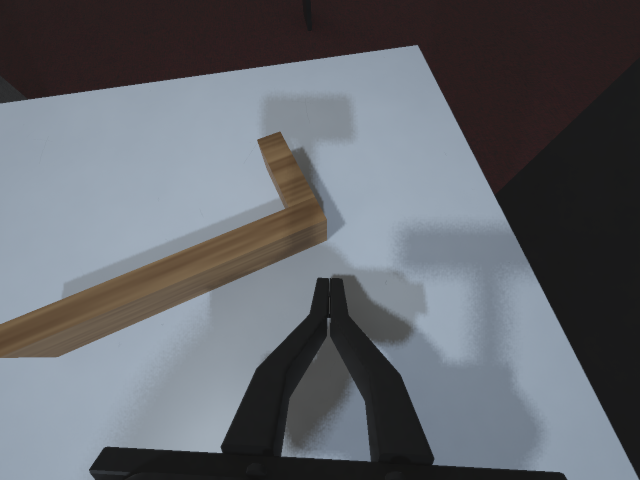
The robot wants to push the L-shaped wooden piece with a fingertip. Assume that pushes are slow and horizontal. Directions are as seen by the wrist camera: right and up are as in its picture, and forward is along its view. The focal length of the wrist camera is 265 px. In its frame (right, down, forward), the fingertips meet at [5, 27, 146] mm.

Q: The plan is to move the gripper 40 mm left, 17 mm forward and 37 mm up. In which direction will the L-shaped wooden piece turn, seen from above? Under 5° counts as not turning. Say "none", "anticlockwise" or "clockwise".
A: anticlockwise

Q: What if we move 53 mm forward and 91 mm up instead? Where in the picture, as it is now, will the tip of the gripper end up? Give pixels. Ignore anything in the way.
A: [327, 154]

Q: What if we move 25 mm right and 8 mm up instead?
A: [374, 275]

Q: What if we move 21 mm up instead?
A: [329, 250]
